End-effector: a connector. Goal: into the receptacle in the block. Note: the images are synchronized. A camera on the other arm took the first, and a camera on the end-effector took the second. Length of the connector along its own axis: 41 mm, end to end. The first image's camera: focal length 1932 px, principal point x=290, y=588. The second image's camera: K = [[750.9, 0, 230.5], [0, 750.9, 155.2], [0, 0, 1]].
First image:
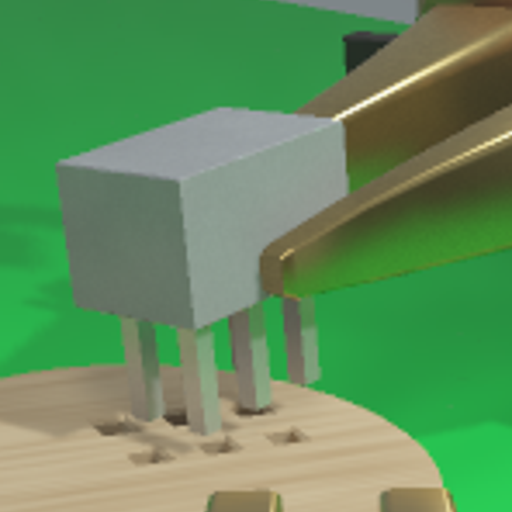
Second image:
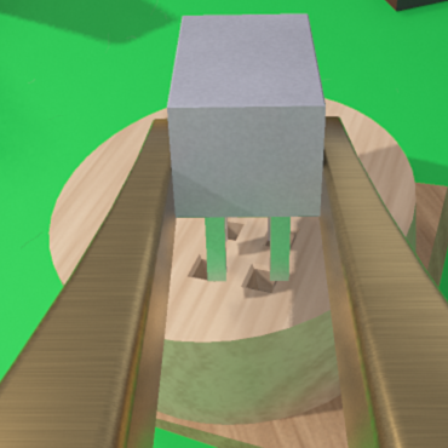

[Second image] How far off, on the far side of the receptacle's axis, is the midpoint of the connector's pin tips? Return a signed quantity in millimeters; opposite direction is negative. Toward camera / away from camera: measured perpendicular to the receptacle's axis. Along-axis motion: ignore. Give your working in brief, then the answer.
The second image: leading end at x=247, y=235, receptacle at x=254, y=232
The first image: leading end at x=227, y=398, receptacle at x=199, y=430
Let g be the gap along the axis, d the offset away from the second image's camera, and s the offset to the right in the second image
s ≈ -1.4 mm
In the second image it looks -0.5 mm out along the axis: 0.72 g + 0.69 d = -0.5
In the first image it looks 5.4 mm out along the axis: 0.92 g - 0.32 d + 0.22 s = 5.4
Solving: g = 4.4 mm, d = -5.3 mm
So: -5.3
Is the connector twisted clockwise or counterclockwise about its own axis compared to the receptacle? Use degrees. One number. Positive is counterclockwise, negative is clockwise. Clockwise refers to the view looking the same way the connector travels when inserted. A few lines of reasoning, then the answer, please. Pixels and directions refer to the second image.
Across its leading end, its midline runs from x=210, y=236 to x=285, y=235
Matched to the receptacle, that would run from x=213, y=227 to x=283, y=244
So it's rolled about 21° counterclockwise
So: 21
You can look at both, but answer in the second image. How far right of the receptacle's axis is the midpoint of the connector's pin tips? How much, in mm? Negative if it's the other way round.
-1.4
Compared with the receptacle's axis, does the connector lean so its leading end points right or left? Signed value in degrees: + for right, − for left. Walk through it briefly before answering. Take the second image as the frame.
Leading end at x=247, y=235
30 mm back along its center line: x=246, y=109
If it were straight, that would be at x=225, y=119
The difference has a component of 22.5 px right
At about 5.42 px/mm, that's 22.5 / 5.42 = 4.2 mm
Its back end leans asin(4.2 / 30) = 8° that way, so its leading end points left
So: -8
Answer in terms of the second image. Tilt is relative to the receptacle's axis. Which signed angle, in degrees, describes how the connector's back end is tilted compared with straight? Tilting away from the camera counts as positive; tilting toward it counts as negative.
+4°
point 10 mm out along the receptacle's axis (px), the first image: x=203, y=371
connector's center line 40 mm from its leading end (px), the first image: x=202, y=148
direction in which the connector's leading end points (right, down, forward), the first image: [0.08, 0.89, 0.44]
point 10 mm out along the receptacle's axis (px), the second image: x=247, y=198
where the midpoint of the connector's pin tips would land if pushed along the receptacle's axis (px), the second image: x=250, y=250
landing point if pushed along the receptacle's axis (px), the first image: x=226, y=423
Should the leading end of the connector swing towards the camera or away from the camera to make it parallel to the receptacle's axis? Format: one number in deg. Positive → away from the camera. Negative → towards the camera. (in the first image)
1
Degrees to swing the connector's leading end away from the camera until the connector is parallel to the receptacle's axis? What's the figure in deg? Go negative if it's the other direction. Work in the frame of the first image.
1
